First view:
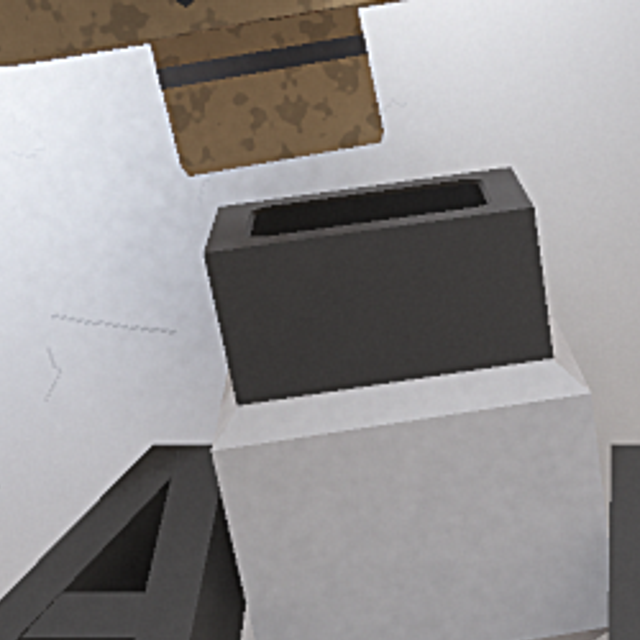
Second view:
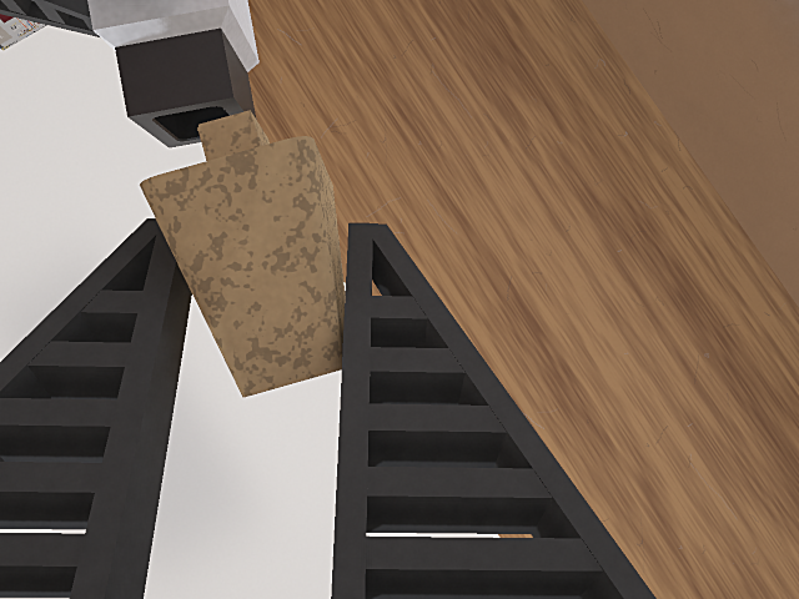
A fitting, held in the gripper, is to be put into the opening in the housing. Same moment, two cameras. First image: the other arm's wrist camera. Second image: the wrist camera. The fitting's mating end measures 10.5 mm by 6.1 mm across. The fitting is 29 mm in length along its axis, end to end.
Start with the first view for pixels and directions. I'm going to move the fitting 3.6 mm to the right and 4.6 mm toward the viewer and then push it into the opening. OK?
Not yet. Swing the fitting's rear end 2 deg to the right and 5 deg toward the viewer, pivoting on its tip. Then make that move, and guide it straight in.
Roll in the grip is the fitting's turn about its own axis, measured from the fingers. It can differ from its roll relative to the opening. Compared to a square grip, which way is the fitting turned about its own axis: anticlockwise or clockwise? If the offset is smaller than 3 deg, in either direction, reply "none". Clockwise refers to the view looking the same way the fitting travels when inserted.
none
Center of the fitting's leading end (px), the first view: (287, 155)
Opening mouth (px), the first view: (368, 206)
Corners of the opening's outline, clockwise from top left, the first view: (254, 208), (477, 178), (489, 204), (247, 238)
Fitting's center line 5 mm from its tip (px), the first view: (265, 57)
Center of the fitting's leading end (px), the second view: (233, 130)
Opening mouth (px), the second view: (198, 124)
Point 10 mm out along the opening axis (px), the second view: (214, 208)
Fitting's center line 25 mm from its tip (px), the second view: (292, 343)
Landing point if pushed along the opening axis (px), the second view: (230, 109)
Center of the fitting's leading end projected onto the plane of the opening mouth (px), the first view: (296, 200)
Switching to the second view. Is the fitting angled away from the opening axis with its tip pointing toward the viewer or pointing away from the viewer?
Away
